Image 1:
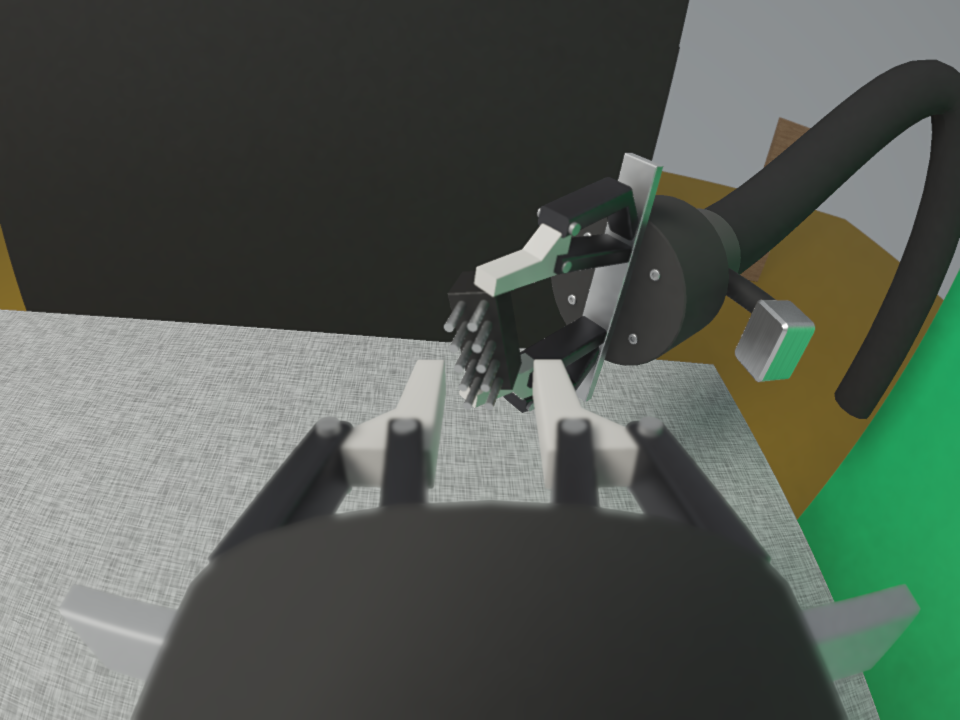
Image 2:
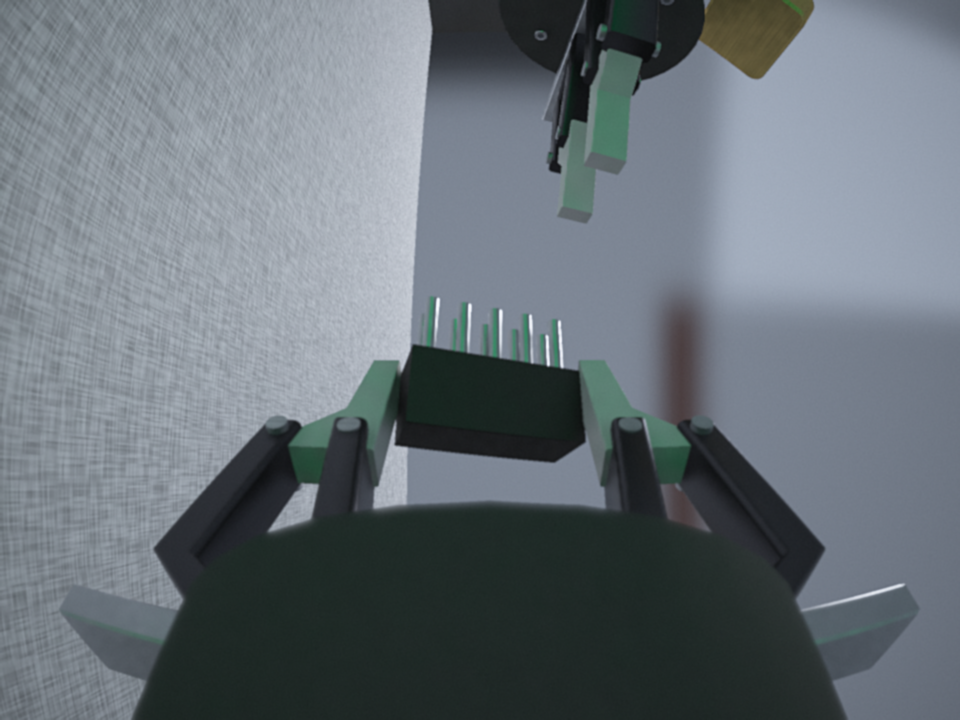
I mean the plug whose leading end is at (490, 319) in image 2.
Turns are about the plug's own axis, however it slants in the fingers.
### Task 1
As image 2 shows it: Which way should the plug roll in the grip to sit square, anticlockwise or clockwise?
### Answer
anticlockwise
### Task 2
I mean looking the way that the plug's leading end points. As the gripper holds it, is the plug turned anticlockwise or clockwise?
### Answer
clockwise
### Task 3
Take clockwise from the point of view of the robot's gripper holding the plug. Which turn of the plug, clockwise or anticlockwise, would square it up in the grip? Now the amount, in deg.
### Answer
anticlockwise, 18°
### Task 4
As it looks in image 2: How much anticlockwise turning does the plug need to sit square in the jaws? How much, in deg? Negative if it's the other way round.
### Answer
18
